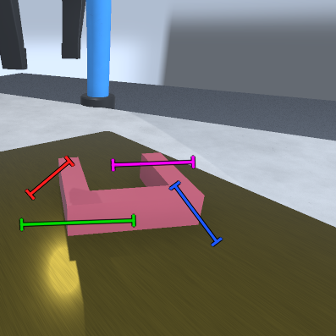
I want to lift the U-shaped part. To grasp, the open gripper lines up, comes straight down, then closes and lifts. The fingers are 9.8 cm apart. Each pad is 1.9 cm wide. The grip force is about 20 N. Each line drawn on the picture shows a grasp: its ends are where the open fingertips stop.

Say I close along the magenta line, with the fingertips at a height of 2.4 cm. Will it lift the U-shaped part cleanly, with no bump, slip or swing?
Yes.
